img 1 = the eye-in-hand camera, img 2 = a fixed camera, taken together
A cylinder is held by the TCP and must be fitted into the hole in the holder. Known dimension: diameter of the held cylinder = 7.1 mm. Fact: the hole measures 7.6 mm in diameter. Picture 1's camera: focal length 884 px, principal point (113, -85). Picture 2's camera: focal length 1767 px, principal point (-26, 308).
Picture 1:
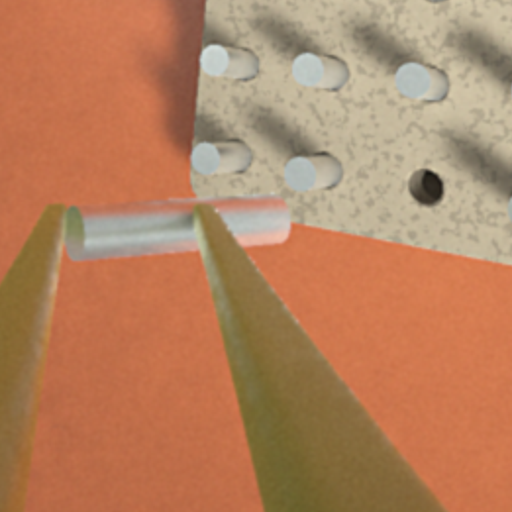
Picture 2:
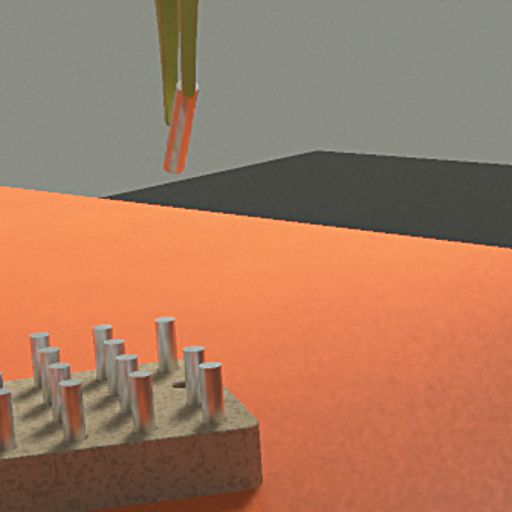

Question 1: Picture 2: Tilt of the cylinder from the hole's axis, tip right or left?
left

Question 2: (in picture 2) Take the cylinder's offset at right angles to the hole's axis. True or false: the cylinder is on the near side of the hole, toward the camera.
True

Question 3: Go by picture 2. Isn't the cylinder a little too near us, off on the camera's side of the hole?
Yes

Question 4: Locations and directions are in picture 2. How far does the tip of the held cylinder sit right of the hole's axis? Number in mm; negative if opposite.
2.5

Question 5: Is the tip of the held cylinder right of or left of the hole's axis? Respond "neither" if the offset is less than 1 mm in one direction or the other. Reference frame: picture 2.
right

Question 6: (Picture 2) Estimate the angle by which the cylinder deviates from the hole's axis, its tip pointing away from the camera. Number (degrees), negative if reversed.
31

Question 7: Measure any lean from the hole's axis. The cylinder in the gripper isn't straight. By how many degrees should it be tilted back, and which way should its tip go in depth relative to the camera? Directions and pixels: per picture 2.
31°, tip toward the camera
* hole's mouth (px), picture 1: (425, 186)
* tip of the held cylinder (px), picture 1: (275, 218)
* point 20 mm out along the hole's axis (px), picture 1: (404, 192)
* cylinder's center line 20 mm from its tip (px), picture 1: (159, 226)
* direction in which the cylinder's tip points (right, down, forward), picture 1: [0.89, 0.09, 0.44]
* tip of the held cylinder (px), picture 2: (173, 167)
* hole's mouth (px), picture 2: (182, 384)
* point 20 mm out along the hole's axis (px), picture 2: (178, 327)
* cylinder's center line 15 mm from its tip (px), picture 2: (179, 131)
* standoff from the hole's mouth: 75.7 mm
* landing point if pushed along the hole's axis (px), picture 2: (190, 389)
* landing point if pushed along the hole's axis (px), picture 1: (394, 187)

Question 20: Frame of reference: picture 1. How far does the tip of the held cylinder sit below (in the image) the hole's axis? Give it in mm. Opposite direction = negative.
0.4
